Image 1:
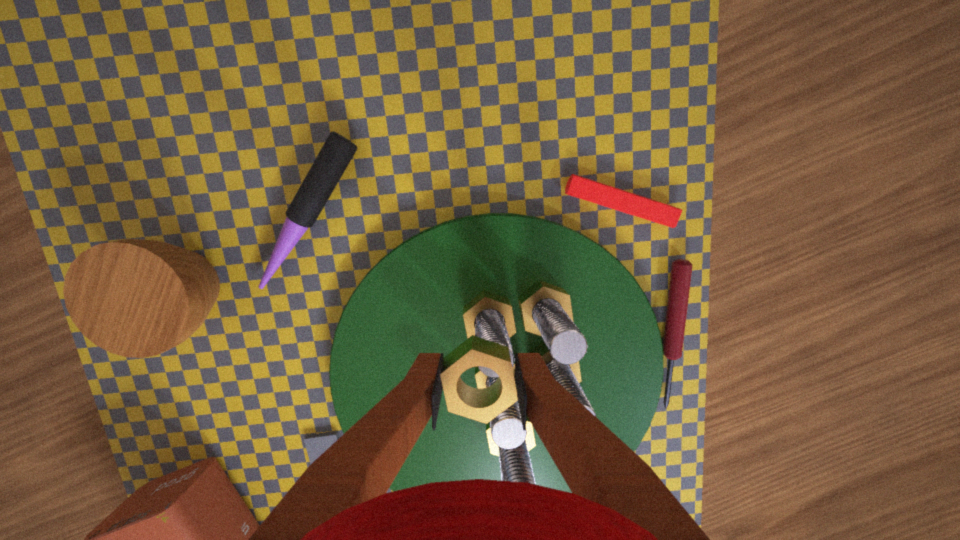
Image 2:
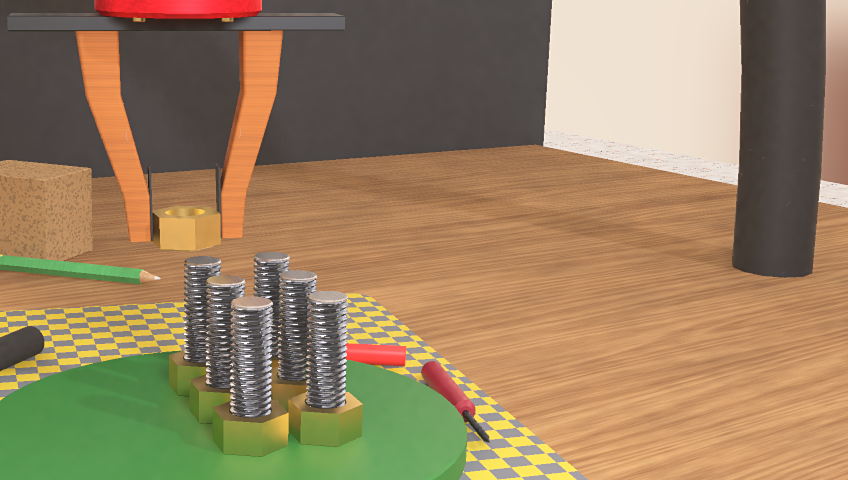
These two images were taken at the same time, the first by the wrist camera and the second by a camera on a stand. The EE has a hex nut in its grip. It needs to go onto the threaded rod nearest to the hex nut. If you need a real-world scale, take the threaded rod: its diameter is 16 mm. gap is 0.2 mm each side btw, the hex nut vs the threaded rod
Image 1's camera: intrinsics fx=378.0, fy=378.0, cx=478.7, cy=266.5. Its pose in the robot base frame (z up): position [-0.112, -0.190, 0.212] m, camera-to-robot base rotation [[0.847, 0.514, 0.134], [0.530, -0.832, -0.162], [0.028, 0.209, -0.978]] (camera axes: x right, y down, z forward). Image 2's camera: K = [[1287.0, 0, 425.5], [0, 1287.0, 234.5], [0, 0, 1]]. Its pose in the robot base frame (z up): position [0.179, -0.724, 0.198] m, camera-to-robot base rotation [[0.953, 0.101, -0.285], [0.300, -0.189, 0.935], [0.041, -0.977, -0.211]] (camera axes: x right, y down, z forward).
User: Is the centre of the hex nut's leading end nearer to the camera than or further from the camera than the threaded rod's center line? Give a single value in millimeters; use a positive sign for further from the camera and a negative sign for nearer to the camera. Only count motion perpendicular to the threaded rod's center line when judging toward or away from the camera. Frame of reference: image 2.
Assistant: -0.5
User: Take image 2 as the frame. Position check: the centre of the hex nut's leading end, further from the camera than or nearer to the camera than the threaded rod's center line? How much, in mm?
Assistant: 0.5 mm nearer
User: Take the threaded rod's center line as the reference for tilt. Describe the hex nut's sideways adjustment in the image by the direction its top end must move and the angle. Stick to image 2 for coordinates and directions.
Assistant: Right, 1.6°
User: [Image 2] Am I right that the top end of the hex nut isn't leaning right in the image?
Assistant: Yes
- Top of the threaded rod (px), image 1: (495, 361)
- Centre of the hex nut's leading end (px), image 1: (479, 369)
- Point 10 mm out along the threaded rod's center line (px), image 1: (497, 372)
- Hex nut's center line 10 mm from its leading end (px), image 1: (479, 382)
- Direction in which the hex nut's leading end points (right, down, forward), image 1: [0.00, -0.21, 0.98]
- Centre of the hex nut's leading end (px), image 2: (186, 243)
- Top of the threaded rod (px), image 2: (202, 260)
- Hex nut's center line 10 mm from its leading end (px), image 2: (185, 220)
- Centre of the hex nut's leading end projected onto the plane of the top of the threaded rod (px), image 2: (186, 260)
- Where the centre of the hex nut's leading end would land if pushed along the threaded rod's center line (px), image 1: (478, 361)
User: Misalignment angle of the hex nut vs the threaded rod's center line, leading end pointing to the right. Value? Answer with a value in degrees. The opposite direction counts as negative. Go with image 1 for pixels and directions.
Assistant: 1.6
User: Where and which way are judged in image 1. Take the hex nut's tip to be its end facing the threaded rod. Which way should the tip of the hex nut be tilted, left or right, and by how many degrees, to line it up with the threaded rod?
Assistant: Left, 1.6 degrees
